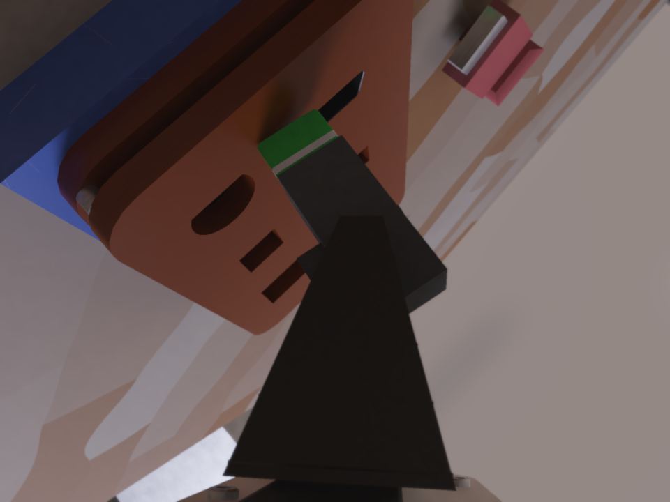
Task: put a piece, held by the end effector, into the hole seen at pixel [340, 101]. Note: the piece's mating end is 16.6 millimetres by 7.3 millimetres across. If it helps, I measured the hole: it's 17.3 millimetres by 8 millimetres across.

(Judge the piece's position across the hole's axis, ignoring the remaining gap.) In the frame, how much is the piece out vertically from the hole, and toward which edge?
14.2 mm, toward the bottom edge
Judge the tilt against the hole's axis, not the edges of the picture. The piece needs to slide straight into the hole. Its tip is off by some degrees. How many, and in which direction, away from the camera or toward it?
9 degrees, away from the camera.
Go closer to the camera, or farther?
Farther.
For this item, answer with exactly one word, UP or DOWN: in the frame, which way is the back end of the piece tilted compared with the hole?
DOWN
